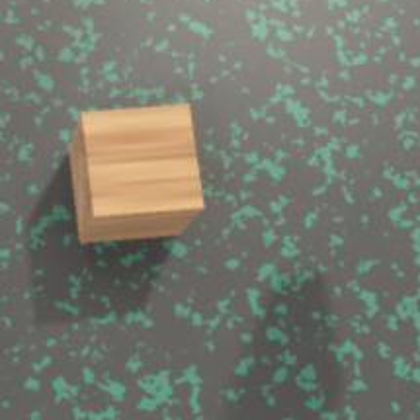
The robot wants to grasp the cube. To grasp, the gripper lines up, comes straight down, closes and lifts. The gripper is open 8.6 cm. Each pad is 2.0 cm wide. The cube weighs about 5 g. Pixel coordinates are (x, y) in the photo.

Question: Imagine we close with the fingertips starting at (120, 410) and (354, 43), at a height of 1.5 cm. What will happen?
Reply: A finger catches its edge, and pushes it aside.
